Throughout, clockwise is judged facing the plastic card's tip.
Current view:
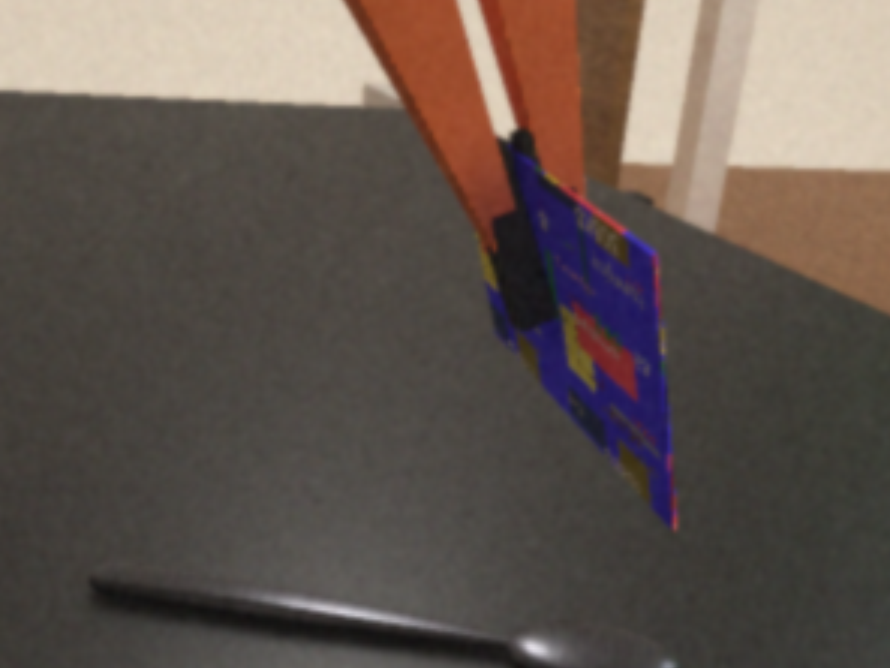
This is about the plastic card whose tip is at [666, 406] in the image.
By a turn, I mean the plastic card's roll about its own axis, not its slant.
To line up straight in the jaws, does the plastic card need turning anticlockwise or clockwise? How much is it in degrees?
2.8° anticlockwise
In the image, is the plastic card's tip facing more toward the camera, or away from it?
toward
